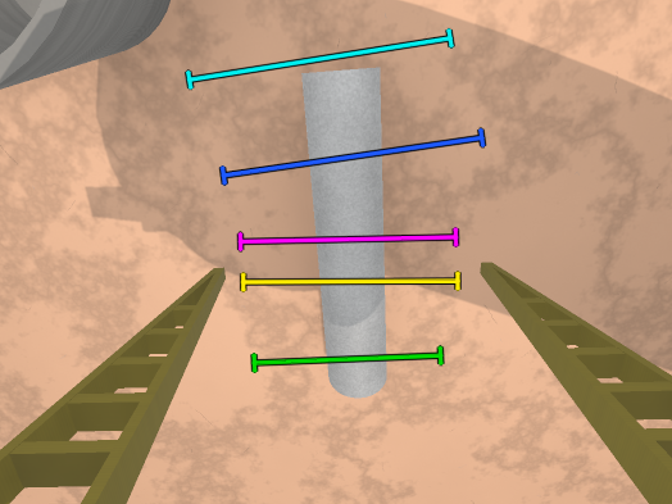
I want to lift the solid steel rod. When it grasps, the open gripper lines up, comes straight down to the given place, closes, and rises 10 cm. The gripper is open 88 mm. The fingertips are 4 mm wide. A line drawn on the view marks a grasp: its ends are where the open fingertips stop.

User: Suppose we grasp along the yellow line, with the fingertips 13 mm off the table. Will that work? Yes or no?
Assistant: Yes
